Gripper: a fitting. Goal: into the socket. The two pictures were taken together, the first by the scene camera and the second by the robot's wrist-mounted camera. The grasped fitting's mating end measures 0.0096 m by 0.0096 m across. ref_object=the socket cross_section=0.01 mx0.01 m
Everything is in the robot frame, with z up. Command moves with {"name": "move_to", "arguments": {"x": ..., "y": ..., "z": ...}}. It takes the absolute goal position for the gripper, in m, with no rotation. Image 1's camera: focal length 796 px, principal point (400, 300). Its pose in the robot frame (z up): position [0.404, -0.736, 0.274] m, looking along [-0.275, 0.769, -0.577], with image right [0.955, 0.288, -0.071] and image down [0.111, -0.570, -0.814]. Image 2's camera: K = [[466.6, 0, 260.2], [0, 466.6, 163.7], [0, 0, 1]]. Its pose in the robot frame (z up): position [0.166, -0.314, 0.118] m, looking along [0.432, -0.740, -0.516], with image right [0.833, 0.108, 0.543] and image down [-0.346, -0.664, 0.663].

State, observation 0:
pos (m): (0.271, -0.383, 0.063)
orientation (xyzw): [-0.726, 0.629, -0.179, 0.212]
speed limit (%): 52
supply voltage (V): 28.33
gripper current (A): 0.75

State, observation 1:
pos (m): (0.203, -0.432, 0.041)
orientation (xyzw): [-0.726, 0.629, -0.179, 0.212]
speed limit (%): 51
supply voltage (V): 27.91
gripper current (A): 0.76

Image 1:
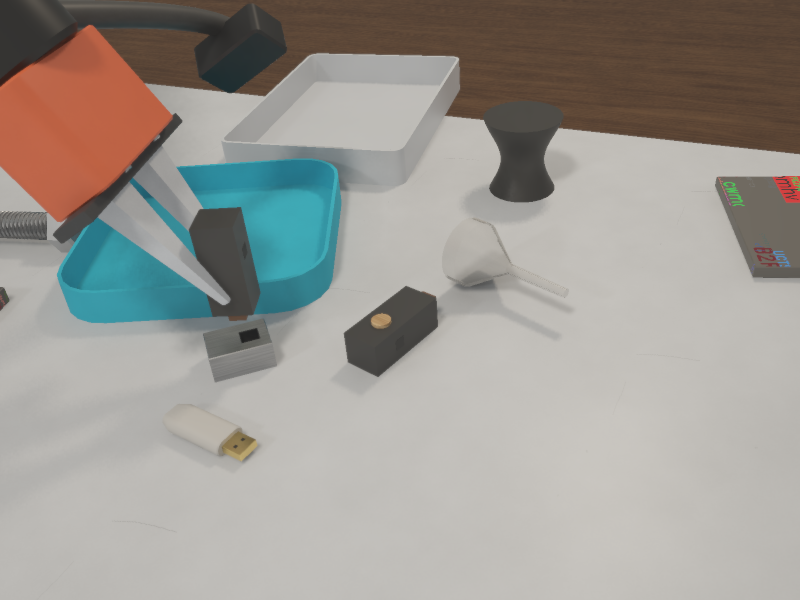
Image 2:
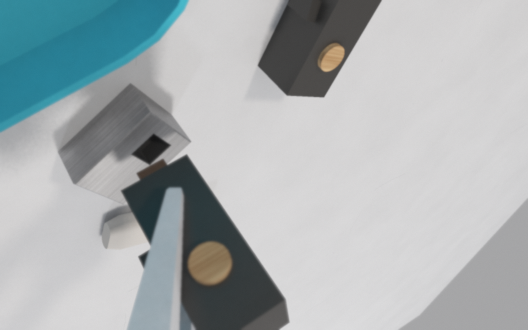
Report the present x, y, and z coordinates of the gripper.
(0.203, -0.432, 0.041)
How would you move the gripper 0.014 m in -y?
{"name": "move_to", "arguments": {"x": 0.203, "y": -0.446, "z": 0.041}}
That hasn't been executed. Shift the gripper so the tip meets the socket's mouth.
{"name": "move_to", "arguments": {"x": 0.207, "y": -0.434, "z": 0.029}}
